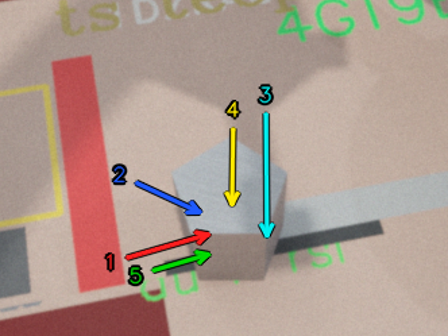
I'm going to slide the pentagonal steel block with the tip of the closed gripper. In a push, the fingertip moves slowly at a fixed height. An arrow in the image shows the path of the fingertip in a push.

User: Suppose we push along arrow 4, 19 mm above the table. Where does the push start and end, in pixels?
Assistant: From [233, 129] to [232, 204]

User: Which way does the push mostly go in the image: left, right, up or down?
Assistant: down

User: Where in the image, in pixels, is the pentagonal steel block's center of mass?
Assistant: [230, 216]

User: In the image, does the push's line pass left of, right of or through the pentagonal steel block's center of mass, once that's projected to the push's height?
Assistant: Through it

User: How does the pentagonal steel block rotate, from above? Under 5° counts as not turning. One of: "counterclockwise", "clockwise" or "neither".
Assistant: neither
